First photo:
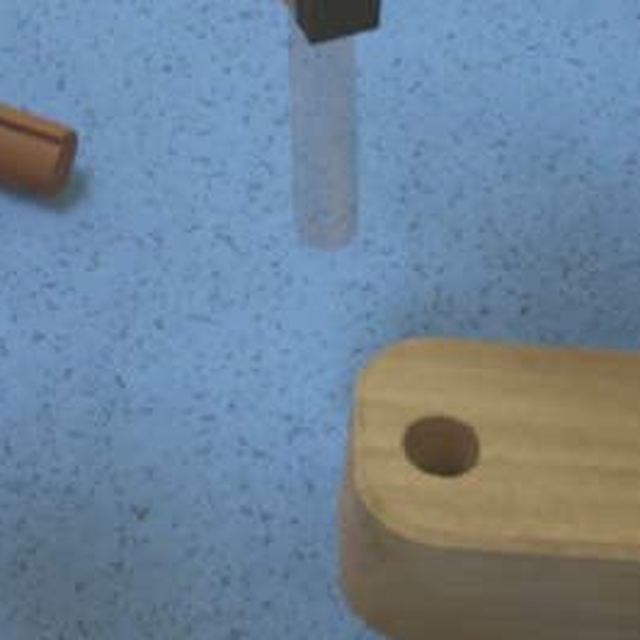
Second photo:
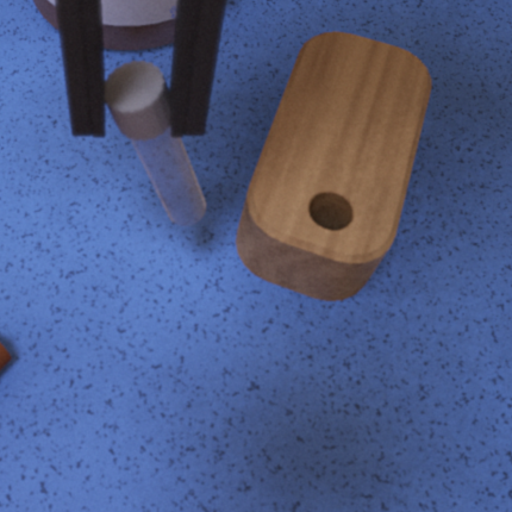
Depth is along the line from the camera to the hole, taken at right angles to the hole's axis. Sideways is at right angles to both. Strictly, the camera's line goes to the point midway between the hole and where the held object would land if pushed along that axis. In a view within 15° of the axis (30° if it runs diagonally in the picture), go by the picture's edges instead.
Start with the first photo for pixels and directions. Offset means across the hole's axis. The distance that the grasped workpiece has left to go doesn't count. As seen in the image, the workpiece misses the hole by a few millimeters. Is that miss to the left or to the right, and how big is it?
To the left, 19.0 mm
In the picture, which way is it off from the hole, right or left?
left
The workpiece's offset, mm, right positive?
-19.0 mm
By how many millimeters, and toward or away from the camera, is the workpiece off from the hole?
27.0 mm away from the camera.
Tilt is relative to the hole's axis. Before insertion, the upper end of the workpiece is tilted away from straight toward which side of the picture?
Left
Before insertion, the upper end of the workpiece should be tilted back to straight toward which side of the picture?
Right
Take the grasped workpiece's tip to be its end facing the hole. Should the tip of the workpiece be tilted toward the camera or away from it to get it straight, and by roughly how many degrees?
Away from the camera, 13.1°
